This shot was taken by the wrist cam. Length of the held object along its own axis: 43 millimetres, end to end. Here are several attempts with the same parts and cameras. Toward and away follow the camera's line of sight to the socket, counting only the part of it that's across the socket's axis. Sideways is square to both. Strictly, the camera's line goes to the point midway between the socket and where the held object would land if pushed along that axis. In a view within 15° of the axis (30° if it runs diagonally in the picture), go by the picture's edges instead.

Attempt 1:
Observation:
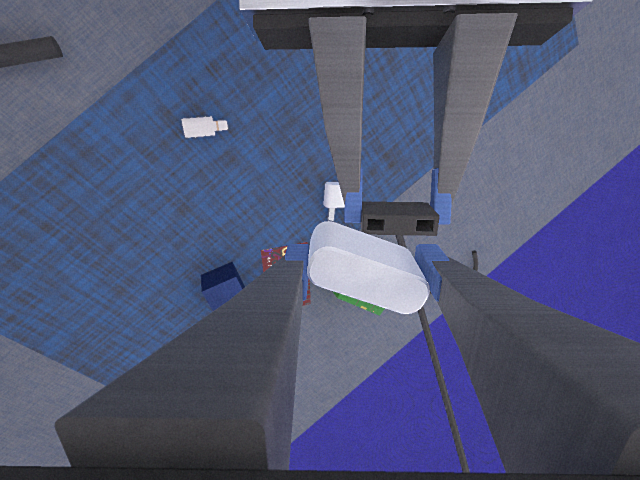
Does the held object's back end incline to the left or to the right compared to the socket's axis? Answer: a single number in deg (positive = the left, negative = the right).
-2
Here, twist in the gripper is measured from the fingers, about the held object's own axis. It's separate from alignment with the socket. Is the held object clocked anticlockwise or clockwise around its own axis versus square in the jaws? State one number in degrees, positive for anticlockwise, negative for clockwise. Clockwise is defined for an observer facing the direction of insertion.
-20
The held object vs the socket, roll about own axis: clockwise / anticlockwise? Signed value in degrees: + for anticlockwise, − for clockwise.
-20
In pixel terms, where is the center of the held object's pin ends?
x=357, y=234

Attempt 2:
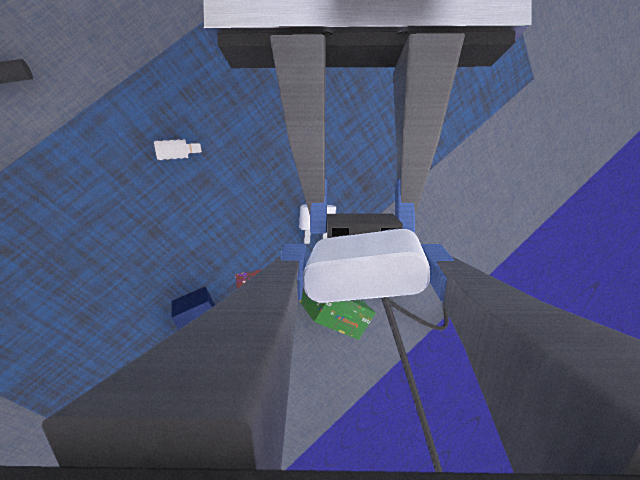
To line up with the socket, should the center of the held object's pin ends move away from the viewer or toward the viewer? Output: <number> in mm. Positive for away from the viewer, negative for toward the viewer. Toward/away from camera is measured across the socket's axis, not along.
1
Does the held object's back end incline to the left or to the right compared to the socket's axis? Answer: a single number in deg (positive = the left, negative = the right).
8
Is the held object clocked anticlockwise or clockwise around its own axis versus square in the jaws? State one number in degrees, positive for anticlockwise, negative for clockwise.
10
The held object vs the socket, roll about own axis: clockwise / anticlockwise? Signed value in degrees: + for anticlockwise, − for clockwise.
10
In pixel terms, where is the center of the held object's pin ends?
x=365, y=236
